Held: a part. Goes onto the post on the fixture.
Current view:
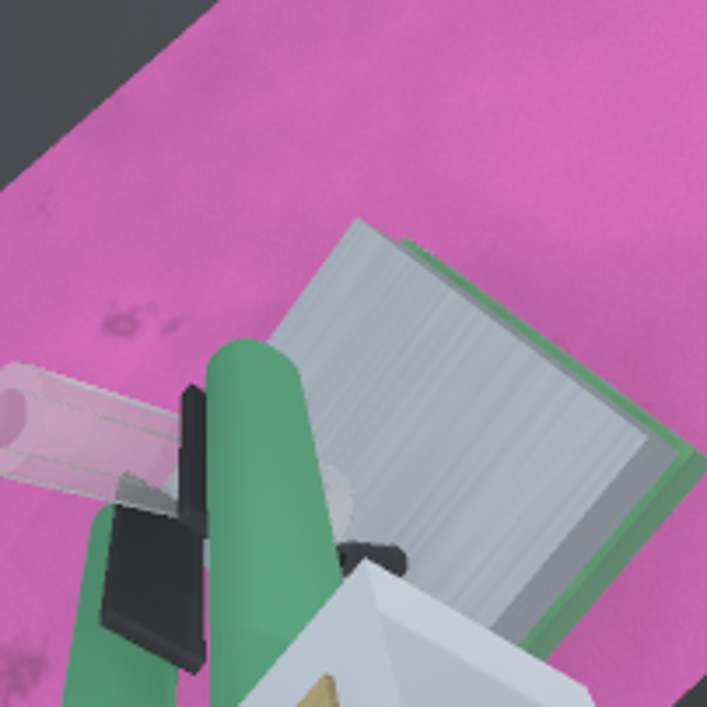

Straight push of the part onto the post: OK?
No. Swing the part's tail end 5 deg down in the image and 6 deg towards the camera, pivoting on its leading end. Shift the part 6.0 mm down in the image and 3.3 mm away from the camera. Then push it straight on.
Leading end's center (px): (319, 506)
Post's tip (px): (338, 559)
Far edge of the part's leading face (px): (286, 504)
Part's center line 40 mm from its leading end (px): (69, 435)
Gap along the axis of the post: 11.7 mm
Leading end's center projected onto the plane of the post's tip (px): (365, 513)
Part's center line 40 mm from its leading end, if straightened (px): (96, 475)
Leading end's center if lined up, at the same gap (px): (291, 556)
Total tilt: 8 deg
